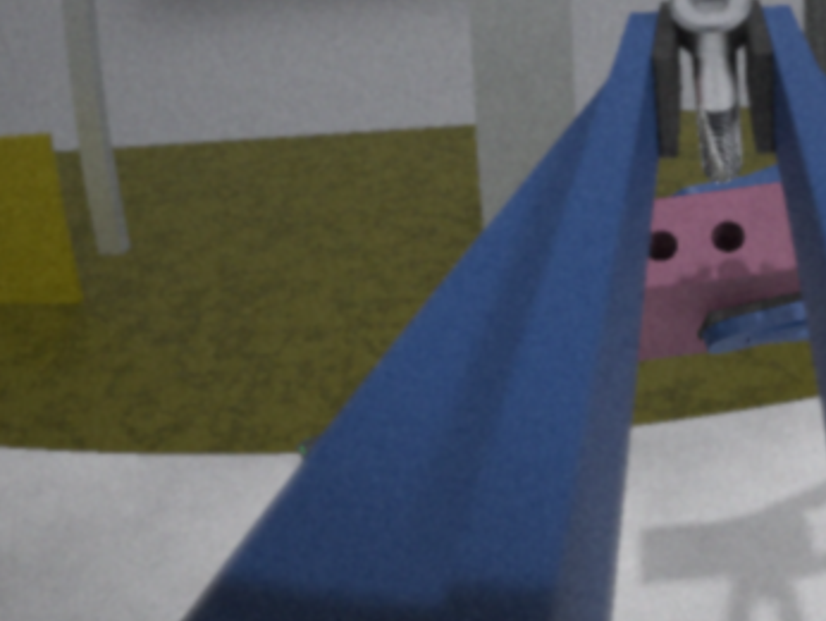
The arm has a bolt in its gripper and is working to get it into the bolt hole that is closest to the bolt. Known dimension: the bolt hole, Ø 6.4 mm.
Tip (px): (721, 166)
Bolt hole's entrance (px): (728, 236)
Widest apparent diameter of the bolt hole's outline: 35 px
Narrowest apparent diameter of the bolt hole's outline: 32 px
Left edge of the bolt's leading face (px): (702, 167)
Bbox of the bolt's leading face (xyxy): [703, 149, 740, 183]
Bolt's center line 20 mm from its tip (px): (716, 94)
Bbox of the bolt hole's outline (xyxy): [710, 220, 745, 252]
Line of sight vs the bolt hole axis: 23.1°
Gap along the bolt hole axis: 29.6 mm
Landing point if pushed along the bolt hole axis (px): (724, 241)
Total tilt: 1.1°
